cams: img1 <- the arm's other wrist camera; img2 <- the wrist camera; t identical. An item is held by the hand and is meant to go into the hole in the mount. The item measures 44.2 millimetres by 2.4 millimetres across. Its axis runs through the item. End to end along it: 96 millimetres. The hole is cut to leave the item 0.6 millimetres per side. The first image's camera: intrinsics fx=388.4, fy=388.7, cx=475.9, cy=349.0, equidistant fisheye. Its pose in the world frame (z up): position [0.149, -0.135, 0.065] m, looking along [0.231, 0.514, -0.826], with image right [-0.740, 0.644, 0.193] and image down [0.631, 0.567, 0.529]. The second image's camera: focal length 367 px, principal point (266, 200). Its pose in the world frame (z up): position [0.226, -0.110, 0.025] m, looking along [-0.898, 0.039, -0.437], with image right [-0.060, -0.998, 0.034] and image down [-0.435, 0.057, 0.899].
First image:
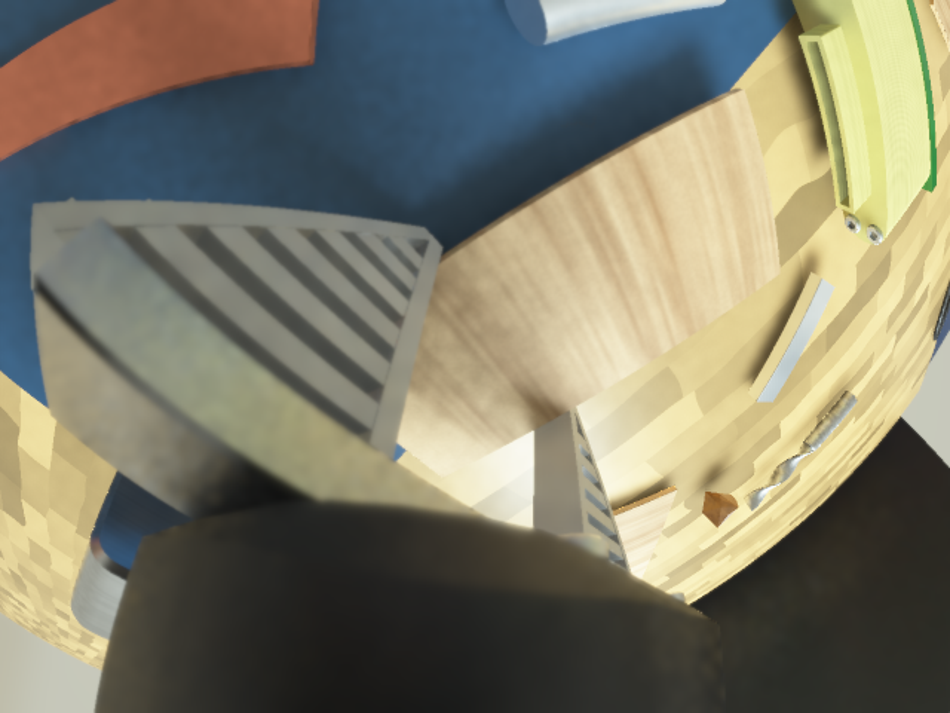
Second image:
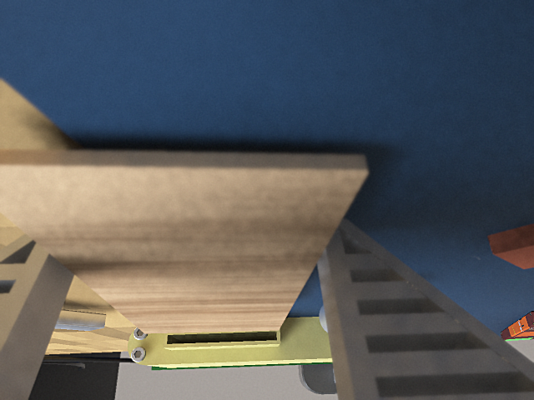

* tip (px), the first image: (766, 189)
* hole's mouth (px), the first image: (834, 130)
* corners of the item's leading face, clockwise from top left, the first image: (736, 87), (744, 88), (780, 273), (774, 268)
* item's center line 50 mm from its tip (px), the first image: (574, 309)
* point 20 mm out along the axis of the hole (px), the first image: (796, 163)
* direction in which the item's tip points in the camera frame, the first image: [0.83, -0.51, -0.21]
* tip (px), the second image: (212, 328)
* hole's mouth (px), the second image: (222, 337)
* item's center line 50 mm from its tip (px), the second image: (201, 284)
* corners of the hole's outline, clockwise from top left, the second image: (167, 334), (276, 331), (276, 340), (166, 344)
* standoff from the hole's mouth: 32.8 mm
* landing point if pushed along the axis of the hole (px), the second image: (222, 338)
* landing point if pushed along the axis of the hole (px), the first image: (834, 129)
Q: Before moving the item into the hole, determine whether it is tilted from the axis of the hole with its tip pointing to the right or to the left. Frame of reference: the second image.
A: left
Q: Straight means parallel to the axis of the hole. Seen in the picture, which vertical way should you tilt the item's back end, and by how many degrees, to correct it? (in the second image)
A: Down, 3.7°
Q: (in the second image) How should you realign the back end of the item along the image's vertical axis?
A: Tilt it down
